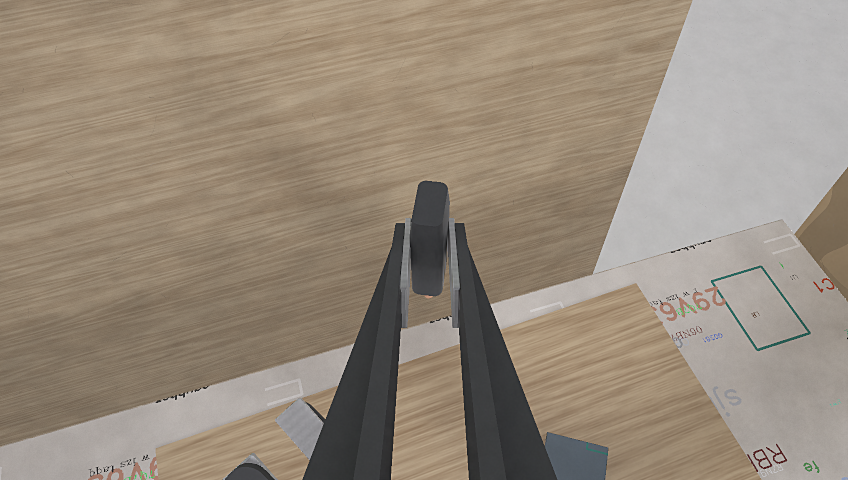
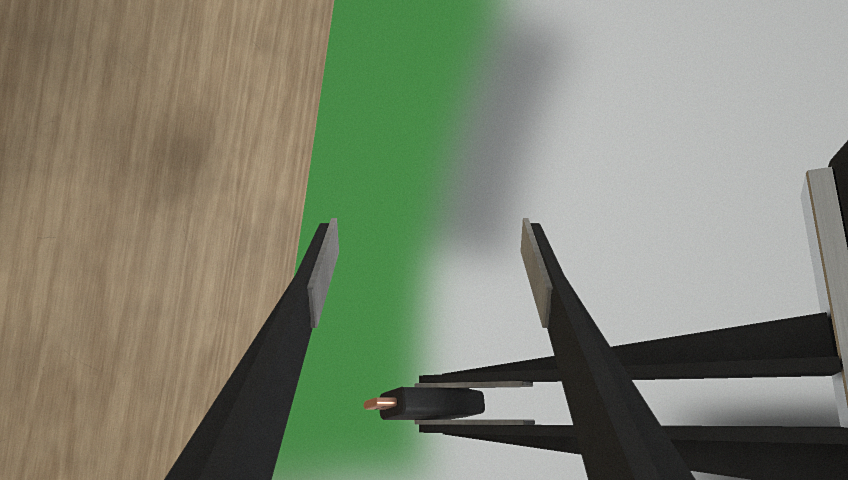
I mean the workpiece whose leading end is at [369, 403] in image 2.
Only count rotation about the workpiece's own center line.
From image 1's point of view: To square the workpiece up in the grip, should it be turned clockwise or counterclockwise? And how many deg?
8 deg counterclockwise
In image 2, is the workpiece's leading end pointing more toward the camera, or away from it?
toward
